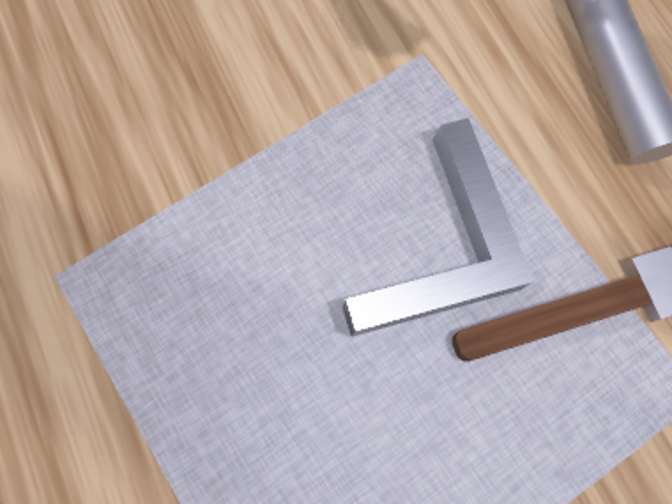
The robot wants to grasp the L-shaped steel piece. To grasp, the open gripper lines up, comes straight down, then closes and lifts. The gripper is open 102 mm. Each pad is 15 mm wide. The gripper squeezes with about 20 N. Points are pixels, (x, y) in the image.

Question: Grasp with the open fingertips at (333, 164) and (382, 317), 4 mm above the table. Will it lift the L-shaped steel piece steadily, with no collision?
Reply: No.
